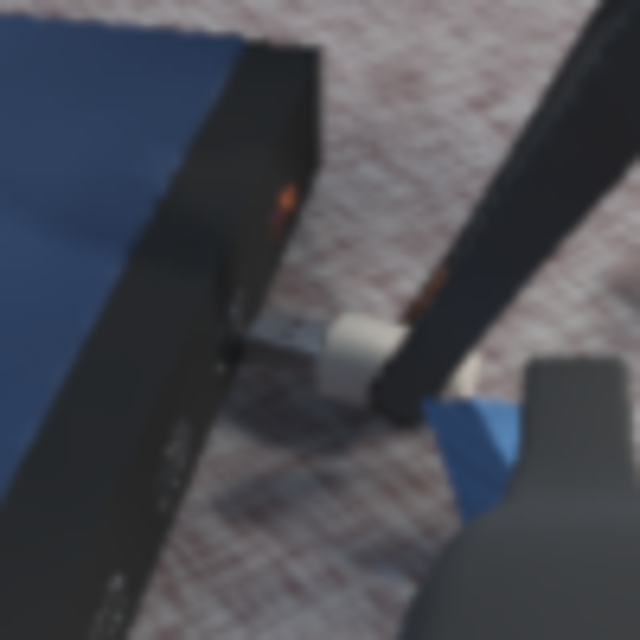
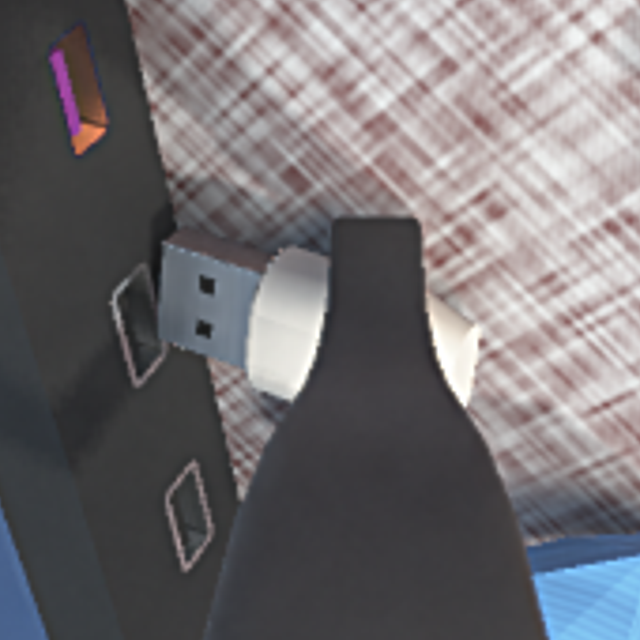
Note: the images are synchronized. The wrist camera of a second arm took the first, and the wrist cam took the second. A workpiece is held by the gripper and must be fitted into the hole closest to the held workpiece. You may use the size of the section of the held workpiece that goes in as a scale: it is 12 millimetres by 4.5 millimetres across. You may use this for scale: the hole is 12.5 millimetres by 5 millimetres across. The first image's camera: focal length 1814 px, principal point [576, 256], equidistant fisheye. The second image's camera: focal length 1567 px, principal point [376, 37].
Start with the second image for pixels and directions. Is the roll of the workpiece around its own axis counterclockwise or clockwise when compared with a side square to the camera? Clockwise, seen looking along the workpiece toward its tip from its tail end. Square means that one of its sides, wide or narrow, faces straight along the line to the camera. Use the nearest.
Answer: Counterclockwise
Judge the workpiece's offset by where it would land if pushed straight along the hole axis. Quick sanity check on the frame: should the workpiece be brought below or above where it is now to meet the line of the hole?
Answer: Below
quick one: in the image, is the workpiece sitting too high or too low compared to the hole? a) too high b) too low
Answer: a
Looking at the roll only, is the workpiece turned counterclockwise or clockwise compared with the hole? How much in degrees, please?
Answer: Clockwise, 16°
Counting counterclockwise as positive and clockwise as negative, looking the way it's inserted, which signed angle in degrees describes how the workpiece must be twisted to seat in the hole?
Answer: 16°
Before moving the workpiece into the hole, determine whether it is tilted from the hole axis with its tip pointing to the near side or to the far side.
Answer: Near side
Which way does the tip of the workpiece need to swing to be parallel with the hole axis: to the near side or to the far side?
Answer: Far side
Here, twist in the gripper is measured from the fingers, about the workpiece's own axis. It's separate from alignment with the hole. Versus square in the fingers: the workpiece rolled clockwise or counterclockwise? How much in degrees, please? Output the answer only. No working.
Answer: 0°
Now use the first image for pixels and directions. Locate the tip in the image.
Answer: [254, 333]
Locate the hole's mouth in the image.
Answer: [231, 329]
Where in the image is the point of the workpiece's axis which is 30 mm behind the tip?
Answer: [445, 381]
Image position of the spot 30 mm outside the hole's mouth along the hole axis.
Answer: [431, 353]
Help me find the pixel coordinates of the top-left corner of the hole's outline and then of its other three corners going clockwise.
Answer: [241, 291], [242, 318], [221, 367], [219, 340]
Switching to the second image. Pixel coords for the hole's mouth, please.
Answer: [140, 325]
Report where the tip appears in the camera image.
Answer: [169, 281]
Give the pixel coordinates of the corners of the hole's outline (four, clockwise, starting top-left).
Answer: [142, 267], [163, 351], [137, 382], [115, 297]
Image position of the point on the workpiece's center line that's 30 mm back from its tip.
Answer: [428, 369]
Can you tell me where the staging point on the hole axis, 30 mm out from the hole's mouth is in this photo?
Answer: [385, 407]
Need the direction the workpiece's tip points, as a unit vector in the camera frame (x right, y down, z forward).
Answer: [-0.91, -0.24, 0.34]
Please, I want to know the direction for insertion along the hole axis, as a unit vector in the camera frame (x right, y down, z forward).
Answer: [-0.87, -0.19, 0.45]
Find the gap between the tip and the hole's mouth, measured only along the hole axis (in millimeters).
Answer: 2 mm
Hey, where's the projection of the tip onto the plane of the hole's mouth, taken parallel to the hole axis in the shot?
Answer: [151, 276]
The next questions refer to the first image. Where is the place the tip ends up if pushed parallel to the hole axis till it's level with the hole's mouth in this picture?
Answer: [239, 331]
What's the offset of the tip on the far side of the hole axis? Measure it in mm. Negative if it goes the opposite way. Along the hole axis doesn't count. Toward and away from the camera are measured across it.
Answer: 5
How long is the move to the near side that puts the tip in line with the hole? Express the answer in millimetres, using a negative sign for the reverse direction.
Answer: 5
